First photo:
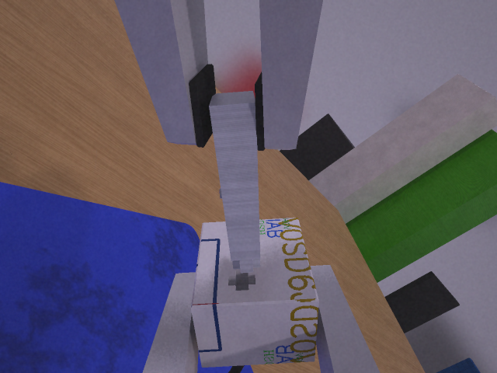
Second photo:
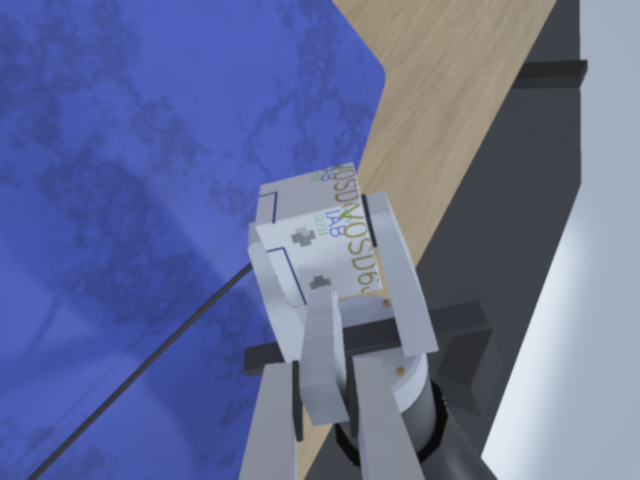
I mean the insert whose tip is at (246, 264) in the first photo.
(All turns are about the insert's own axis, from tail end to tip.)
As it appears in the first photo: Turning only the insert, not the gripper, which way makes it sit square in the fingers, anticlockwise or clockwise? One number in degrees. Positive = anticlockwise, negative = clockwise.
-13
